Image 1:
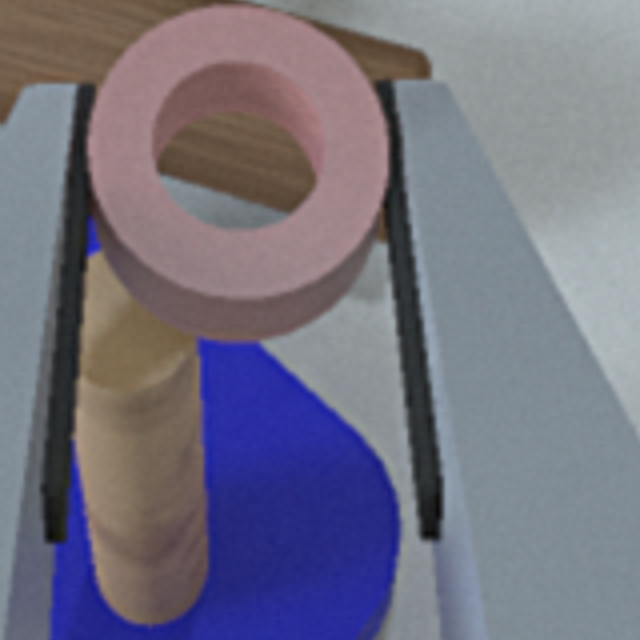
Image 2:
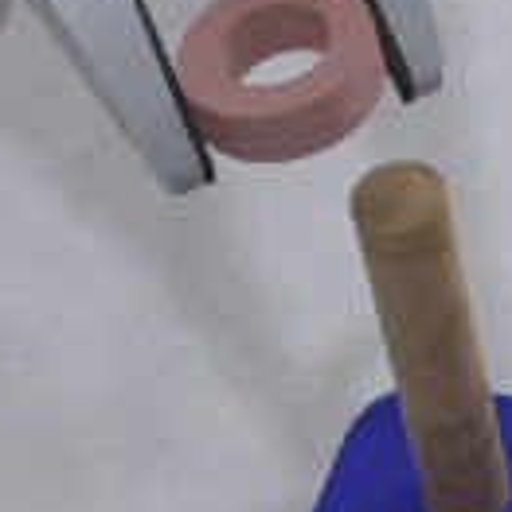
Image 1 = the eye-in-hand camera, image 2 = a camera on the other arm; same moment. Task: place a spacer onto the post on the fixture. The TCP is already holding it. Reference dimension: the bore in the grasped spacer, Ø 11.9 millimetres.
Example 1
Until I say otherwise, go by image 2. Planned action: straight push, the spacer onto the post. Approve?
Not yet. Tilt the spacer's top 2.3° right, pivoting on its leading end. Move the spacer 8 mm right and 1 mm away from the camera. Then slide it straight on.
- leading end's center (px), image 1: x=234, y=191
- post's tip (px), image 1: x=126, y=315
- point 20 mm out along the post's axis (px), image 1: x=114, y=196
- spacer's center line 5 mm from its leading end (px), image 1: x=237, y=157
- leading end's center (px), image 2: x=289, y=91
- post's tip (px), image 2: x=397, y=196
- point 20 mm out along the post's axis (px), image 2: x=367, y=67
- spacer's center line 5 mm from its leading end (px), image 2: x=278, y=57
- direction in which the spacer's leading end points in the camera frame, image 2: [0.15, 0.77, 0.62]
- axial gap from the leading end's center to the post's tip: 21 mm
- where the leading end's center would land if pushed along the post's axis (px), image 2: x=325, y=225
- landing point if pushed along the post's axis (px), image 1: x=236, y=316
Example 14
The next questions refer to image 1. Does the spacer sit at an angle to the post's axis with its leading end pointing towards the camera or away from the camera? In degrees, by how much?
0.1° towards
